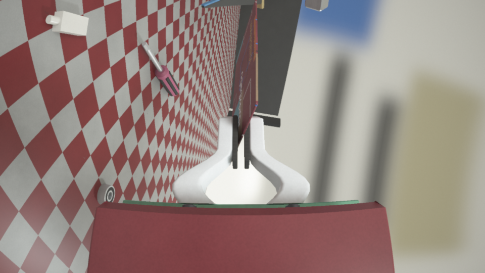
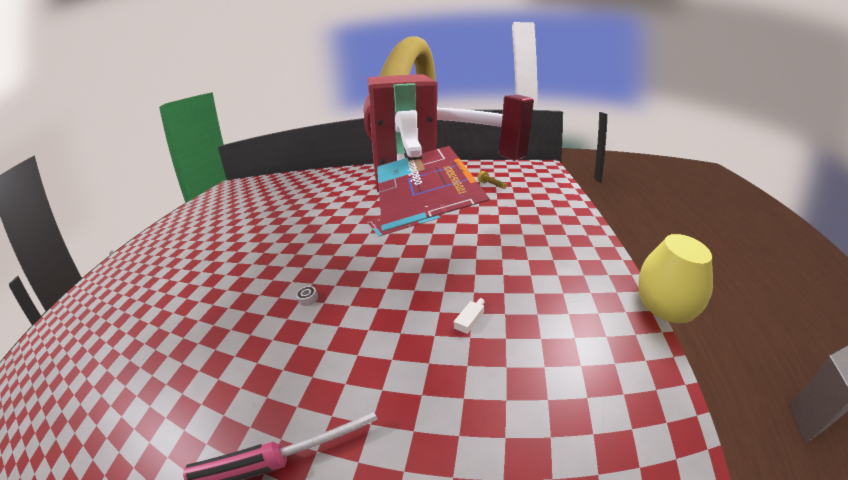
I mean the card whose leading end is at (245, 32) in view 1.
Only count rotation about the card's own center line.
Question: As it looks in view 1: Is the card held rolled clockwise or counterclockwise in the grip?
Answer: clockwise
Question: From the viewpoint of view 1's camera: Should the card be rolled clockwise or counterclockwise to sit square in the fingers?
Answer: counterclockwise
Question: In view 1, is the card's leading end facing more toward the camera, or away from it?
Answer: away
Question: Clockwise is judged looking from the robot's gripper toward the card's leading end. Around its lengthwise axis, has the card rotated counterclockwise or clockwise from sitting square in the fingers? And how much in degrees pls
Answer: 13.2° clockwise
